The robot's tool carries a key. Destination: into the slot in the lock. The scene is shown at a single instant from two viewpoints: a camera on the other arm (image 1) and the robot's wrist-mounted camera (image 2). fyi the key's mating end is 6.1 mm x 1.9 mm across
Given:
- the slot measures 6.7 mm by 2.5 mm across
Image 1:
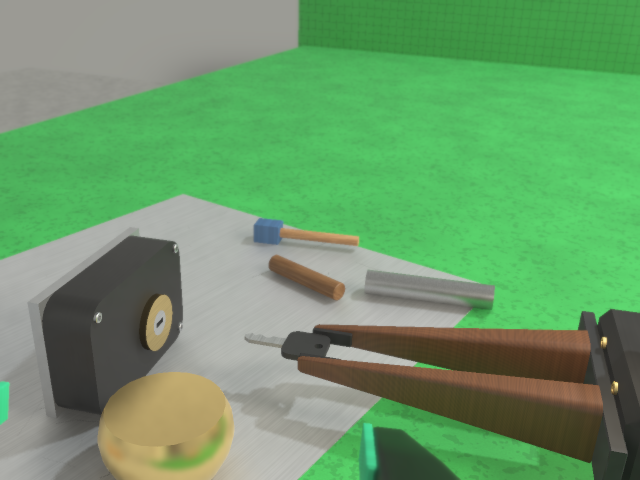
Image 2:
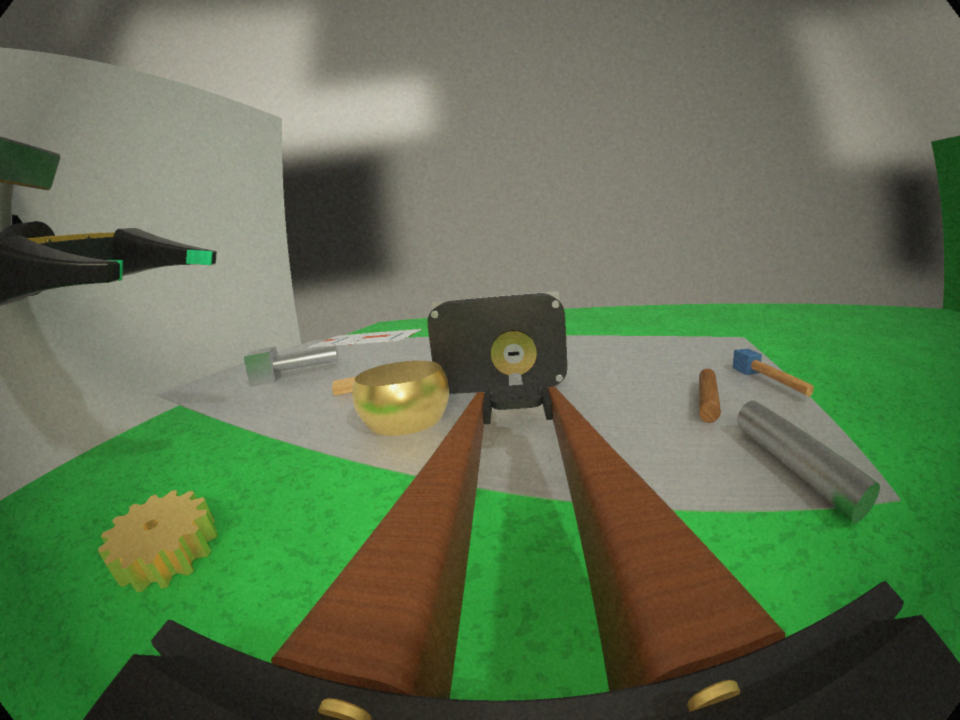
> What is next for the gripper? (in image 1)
It's lined up and straight, so guide it straight in.
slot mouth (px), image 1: (159, 322)
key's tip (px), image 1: (244, 336)
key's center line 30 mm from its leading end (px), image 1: (307, 347)
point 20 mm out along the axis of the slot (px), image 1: (198, 329)
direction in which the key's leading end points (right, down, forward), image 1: [-0.97, -0.13, 0.21]
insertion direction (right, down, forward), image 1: [-0.97, -0.13, 0.21]
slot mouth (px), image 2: (513, 353)
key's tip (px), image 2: (515, 374)
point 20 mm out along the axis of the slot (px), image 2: (514, 362)
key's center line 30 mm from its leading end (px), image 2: (516, 396)
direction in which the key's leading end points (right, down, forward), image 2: [0.07, -0.25, 0.97]
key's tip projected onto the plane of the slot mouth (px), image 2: (513, 353)
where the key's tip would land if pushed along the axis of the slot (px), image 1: (159, 322)

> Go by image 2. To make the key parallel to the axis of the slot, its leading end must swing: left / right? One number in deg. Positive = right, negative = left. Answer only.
0

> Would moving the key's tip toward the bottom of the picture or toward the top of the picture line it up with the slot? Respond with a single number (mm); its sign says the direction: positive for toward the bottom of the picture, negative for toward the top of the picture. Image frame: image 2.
0.0
